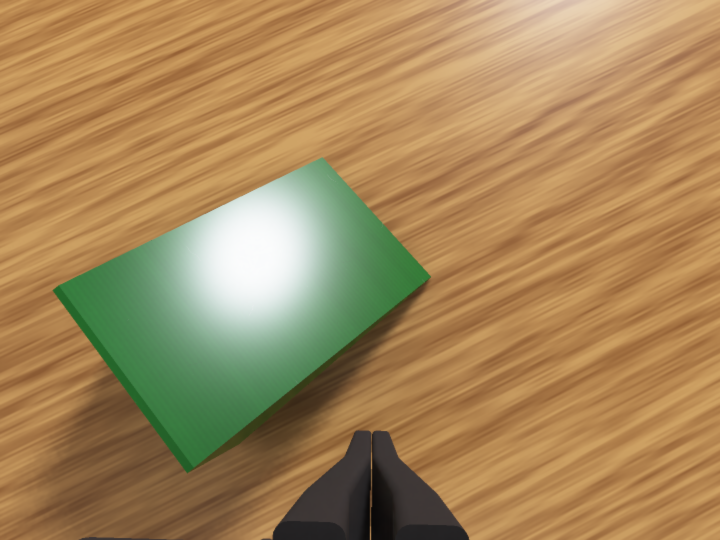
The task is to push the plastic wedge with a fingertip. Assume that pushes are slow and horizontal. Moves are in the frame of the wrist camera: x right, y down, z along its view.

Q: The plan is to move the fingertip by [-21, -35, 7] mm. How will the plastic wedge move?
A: It slides, and turns counterclockwise by about 15° (seen from above).

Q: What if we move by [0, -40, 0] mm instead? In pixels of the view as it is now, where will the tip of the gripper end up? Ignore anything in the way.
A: [371, 327]

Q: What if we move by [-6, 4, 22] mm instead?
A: [350, 453]

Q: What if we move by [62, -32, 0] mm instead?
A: [593, 356]

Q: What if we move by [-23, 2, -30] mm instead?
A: [267, 534]
